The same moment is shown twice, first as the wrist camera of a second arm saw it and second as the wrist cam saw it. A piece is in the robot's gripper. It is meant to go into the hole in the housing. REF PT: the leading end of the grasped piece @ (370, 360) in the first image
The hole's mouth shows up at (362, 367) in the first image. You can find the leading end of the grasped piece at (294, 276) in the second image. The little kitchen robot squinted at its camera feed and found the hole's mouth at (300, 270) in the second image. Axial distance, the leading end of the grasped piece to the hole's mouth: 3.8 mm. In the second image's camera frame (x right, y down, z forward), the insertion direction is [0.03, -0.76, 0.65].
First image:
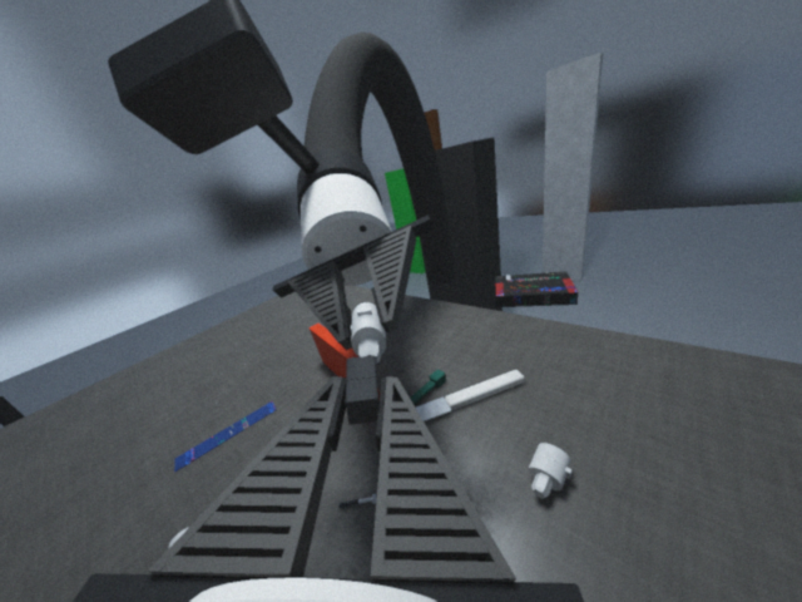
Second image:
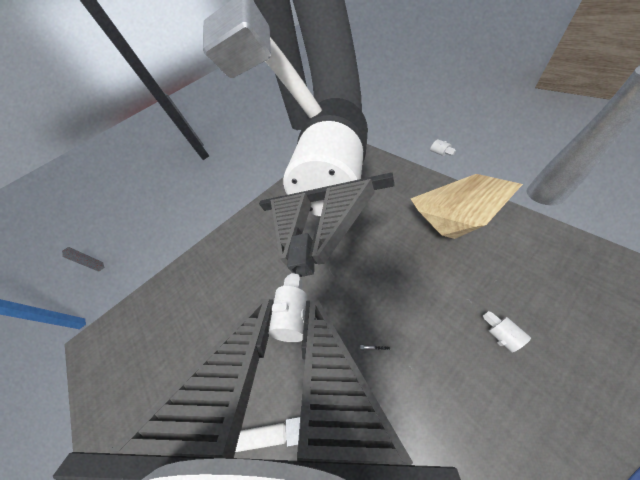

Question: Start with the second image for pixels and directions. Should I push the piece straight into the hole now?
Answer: Not yet. Roll the piece 6° counterclockwise, as seen from its back end. Shift the piece 4 mm right and 2 mm closer to the camera. Then push it straight in.
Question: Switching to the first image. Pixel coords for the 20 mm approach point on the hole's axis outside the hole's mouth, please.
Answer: (361, 340)
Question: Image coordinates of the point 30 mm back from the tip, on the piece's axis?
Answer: (368, 324)
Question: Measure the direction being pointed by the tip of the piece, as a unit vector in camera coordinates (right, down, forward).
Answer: [0.14, 0.52, -0.84]
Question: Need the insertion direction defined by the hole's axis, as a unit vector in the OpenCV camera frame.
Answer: [0.14, 0.53, -0.84]
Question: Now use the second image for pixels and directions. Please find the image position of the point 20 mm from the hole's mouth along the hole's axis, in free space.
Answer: (297, 299)
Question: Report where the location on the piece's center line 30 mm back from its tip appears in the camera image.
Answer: (288, 324)
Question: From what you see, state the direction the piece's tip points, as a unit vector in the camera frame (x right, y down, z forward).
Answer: [0.03, -0.76, 0.65]
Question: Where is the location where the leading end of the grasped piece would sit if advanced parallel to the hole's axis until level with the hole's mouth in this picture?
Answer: (294, 271)
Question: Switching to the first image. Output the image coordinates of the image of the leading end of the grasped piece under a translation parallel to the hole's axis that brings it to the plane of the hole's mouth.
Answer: (370, 366)
